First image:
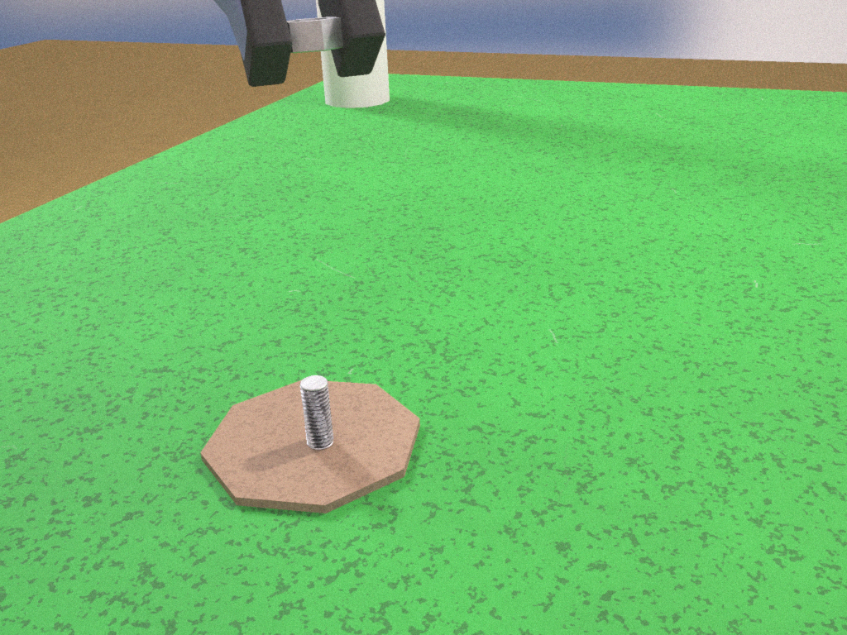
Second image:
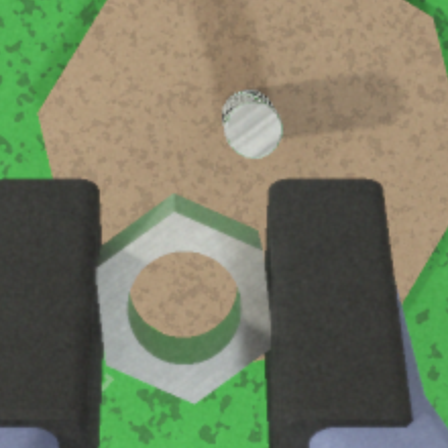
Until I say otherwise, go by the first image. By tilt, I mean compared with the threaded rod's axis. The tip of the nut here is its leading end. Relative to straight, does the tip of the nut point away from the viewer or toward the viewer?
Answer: toward

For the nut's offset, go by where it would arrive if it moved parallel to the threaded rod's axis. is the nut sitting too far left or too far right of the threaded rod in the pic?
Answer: too far right

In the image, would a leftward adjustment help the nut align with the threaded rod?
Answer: Yes

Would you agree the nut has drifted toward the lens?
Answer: No

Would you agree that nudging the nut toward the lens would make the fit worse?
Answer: No

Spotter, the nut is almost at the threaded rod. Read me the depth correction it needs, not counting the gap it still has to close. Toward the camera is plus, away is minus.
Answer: +5.3 mm
